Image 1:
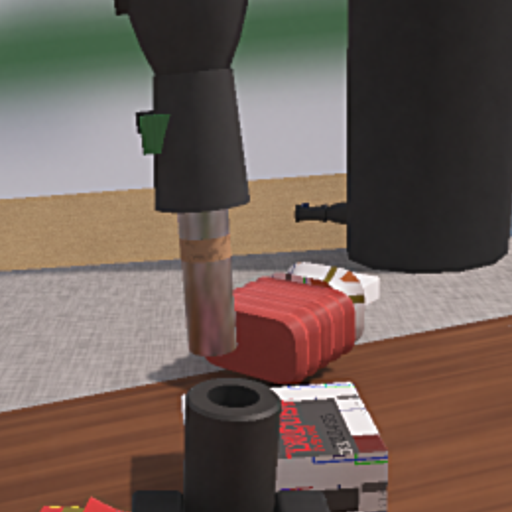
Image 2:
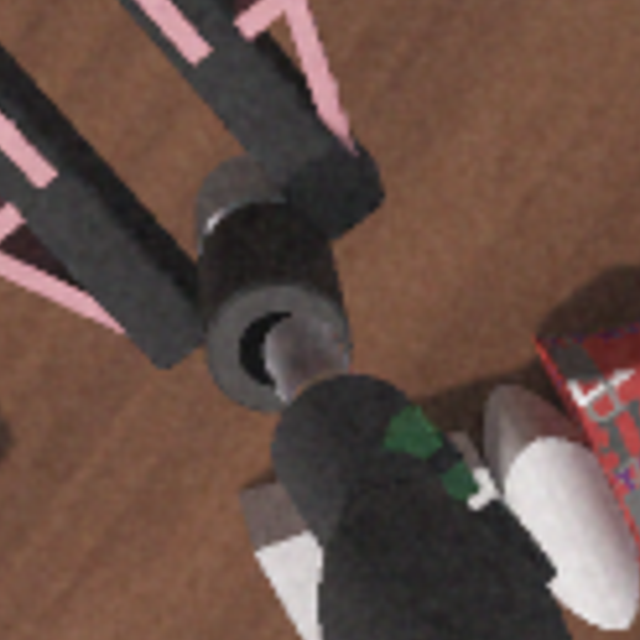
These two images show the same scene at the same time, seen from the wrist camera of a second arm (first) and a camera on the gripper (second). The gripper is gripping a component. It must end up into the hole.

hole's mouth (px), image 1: (233, 396)
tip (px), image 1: (212, 348)
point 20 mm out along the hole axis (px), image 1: (242, 214)
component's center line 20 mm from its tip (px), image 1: (198, 152)
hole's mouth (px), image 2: (279, 349)
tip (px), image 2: (299, 347)
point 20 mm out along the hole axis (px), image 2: (299, 480)
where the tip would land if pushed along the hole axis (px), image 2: (293, 311)
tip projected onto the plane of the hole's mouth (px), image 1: (210, 402)
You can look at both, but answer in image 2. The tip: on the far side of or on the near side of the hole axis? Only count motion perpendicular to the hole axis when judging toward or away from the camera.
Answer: near side
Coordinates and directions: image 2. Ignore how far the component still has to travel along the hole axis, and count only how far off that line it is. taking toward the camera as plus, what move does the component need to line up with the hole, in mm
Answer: -2.7 mm
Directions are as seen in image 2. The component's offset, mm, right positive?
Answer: 1.4 mm
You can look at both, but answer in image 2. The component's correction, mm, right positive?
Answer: -1.4 mm
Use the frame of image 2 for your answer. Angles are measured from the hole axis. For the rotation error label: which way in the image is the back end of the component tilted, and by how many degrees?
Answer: Right, 7°
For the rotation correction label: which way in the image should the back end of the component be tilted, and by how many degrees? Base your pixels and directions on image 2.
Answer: Left, 7°
